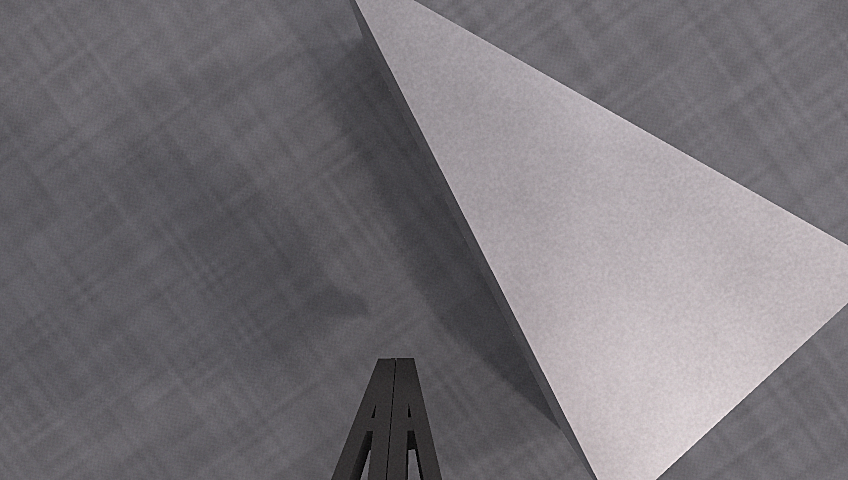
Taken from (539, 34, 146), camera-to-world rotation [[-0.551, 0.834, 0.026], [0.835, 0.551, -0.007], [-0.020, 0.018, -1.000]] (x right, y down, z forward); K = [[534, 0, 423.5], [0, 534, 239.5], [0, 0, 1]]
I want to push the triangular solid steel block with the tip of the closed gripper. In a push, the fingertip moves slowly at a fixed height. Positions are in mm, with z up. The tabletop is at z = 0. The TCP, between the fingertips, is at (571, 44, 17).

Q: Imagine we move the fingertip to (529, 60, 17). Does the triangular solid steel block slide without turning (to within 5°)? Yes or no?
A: Yes
